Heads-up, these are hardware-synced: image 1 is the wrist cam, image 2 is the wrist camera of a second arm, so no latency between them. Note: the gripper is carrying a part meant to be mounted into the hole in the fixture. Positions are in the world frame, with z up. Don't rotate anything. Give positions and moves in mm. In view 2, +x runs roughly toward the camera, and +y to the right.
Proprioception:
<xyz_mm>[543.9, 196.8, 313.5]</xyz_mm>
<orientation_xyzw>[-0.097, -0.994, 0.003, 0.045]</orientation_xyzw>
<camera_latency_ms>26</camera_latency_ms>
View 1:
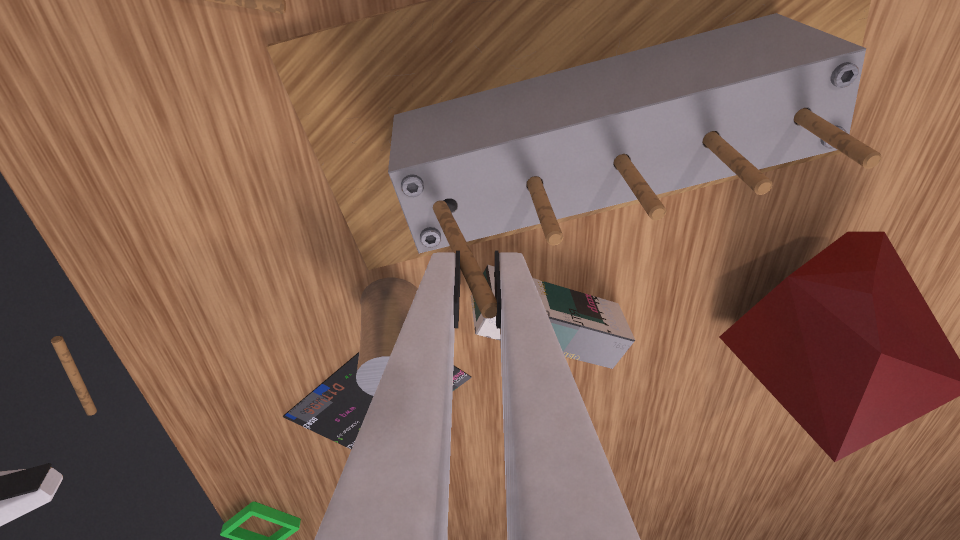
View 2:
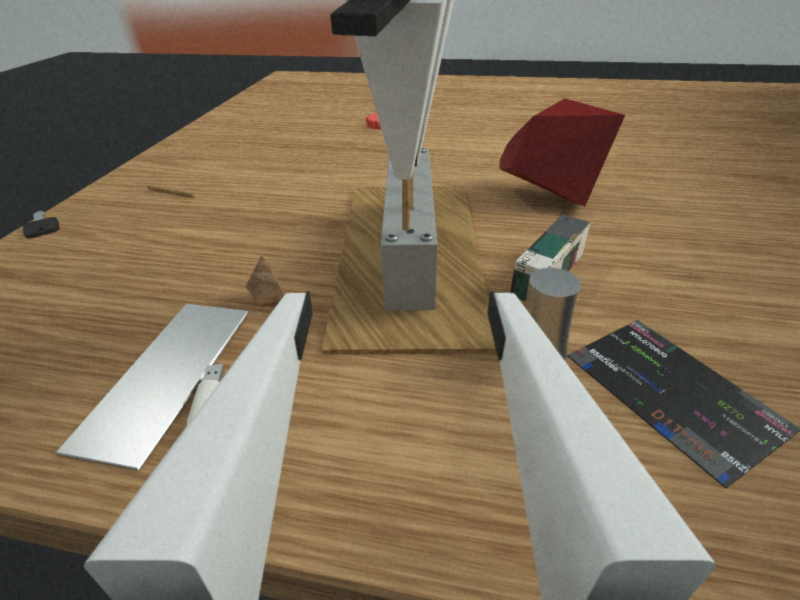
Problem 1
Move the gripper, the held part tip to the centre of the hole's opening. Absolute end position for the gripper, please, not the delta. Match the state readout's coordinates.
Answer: [541.3, 198.7, 311.3]
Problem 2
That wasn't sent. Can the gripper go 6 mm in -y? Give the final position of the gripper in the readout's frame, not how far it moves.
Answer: [543.9, 190.8, 313.5]
